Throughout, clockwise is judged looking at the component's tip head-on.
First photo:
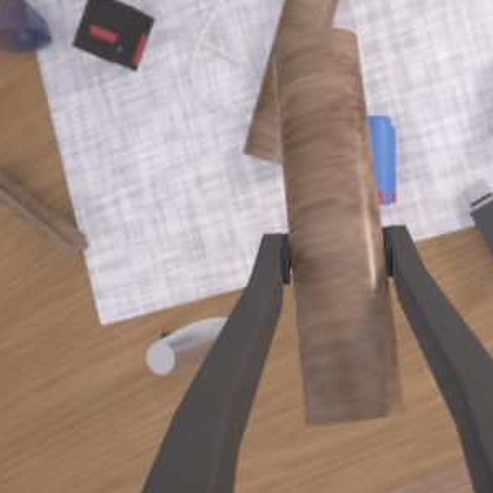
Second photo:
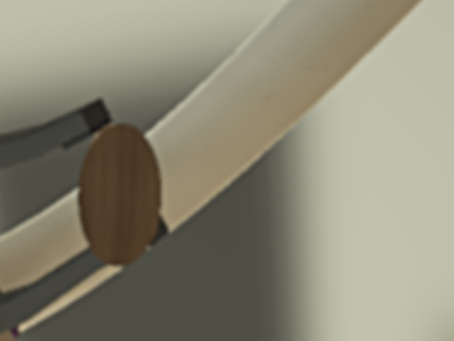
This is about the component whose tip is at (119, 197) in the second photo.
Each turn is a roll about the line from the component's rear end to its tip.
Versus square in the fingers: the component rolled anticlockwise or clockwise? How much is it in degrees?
30° clockwise

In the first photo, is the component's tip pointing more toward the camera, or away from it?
away

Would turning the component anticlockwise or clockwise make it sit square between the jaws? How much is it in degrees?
30° anticlockwise
